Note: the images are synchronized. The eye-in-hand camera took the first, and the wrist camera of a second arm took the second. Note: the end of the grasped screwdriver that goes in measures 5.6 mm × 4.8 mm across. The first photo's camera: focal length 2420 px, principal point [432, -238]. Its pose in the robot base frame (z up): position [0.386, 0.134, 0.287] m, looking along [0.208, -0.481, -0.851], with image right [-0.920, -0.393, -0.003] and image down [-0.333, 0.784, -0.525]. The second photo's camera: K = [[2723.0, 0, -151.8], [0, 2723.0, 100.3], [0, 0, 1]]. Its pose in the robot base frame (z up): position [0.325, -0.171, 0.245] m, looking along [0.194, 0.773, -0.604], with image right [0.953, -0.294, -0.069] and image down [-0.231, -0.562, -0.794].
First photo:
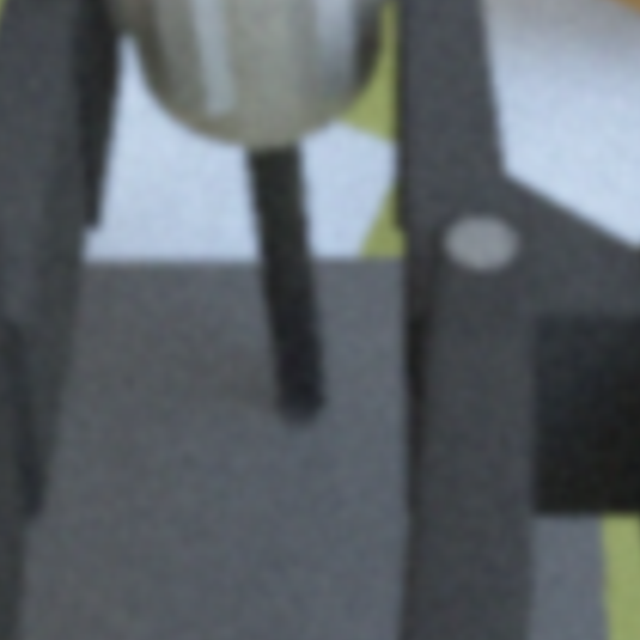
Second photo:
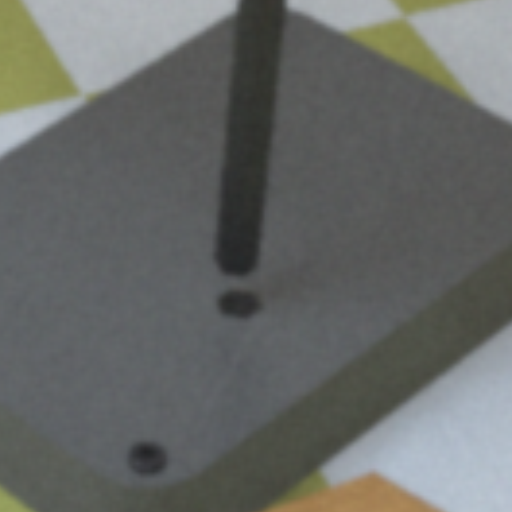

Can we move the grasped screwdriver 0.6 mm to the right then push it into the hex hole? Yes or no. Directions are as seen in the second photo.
No. Swing the grasped screwdriver's top 3 degrees to the left and 3 degrees further from the camera, pivoting on its lower end. Then make that move, and guide it straight in.
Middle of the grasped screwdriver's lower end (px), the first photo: [301, 386]
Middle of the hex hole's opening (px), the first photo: [299, 399]
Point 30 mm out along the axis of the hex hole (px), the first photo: [285, 312]
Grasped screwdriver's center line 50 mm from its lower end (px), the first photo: [277, 185]
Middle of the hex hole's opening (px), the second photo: [239, 302]
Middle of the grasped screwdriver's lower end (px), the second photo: [235, 264]
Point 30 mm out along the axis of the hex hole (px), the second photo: [244, 113]
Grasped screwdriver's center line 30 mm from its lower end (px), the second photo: [254, 80]
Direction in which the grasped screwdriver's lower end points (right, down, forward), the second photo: [0.02, 0.76, 0.65]
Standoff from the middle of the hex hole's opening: 6.3 mm
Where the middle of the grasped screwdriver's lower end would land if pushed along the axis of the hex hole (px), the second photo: [234, 302]
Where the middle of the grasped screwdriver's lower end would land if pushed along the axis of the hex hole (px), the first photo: [303, 403]
